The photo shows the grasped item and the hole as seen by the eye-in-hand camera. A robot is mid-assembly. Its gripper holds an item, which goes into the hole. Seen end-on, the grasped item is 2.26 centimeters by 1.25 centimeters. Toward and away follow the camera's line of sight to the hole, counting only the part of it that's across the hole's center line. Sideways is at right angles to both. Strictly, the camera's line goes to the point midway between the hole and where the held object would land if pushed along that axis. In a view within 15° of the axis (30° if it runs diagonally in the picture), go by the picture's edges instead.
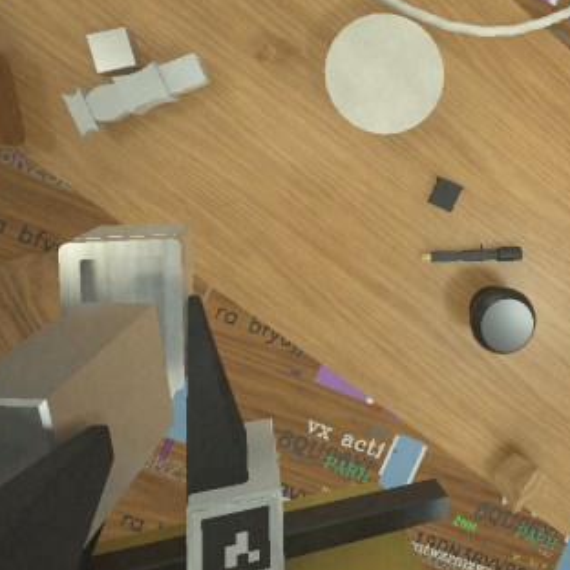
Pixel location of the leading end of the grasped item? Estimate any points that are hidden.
[130, 362]
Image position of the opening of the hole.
[124, 320]
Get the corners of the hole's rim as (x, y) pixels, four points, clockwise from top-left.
[79, 260], [162, 255], [166, 376], [84, 387]
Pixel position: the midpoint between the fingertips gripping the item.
[53, 436]
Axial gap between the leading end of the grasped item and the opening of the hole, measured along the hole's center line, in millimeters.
11 mm
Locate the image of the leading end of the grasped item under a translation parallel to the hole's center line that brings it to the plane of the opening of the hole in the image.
[142, 339]
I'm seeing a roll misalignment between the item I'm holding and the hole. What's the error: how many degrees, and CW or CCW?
3° CCW
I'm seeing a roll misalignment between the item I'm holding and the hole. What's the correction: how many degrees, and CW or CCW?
3° CW
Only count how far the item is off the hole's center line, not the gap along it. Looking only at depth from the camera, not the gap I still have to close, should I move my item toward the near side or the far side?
Toward the near side.
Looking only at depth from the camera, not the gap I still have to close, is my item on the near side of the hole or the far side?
It's on the far side.
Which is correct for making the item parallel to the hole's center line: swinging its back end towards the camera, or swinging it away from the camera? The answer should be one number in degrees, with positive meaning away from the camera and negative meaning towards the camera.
-21
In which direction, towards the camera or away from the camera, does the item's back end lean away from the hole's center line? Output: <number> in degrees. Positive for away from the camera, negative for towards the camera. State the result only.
+21
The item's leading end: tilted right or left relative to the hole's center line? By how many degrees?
right, 13°
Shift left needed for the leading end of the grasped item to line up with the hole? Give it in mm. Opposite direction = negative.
+4
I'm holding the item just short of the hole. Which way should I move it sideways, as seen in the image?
Left.
